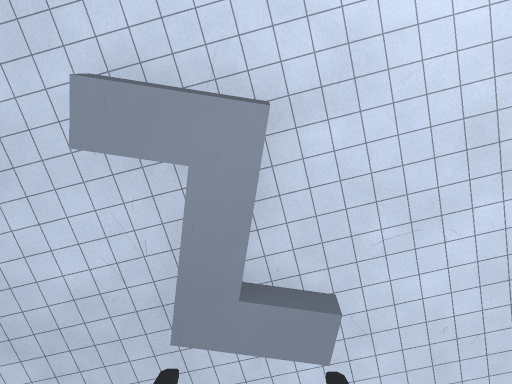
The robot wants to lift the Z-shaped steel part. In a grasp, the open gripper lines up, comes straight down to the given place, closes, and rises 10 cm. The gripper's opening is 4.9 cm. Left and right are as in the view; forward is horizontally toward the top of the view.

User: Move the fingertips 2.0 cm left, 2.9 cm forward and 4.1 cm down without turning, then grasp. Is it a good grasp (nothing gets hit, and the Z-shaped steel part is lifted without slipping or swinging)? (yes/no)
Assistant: yes

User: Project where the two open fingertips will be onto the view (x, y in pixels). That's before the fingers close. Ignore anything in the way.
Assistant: (145, 242) and (264, 244)
